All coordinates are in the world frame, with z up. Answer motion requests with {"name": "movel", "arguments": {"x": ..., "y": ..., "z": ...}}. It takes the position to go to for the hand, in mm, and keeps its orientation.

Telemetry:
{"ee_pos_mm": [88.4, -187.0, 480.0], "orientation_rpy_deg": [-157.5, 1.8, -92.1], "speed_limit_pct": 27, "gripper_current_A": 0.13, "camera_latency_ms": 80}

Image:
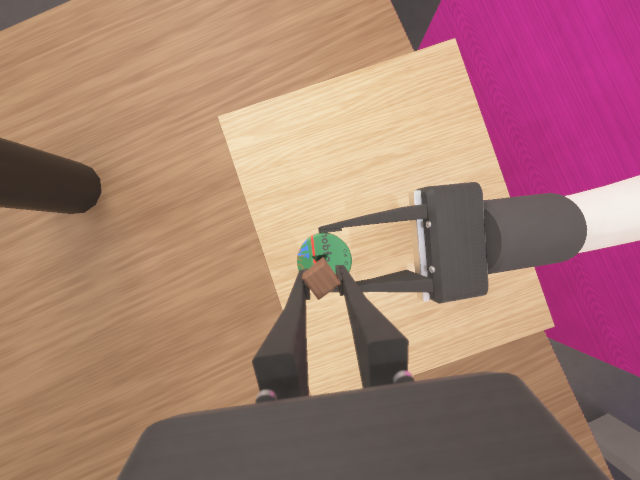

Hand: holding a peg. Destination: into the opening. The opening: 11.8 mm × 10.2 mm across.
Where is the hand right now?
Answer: [88.4, -187.0, 480.0]
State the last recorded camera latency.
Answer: 80 ms
